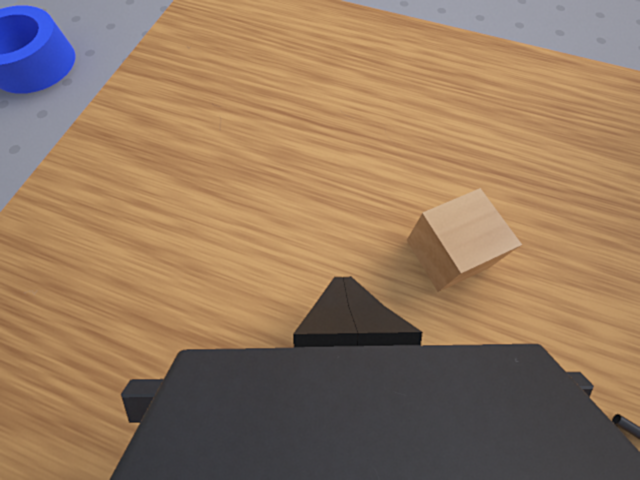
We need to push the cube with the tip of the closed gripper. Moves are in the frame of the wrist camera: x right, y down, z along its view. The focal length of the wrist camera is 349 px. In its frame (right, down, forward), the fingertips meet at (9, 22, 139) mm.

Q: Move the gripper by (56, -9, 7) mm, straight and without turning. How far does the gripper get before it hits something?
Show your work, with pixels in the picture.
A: Path of the gripper's tip: (342, 293) to (475, 270)
Height above the table: 13 mm to 11 mm
After 37 mm, a finger hits the cube at (461, 272).
Answer: About 37 mm

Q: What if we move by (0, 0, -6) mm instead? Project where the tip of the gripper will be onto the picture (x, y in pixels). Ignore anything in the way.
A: (343, 296)

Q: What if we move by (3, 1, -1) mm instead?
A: (351, 296)
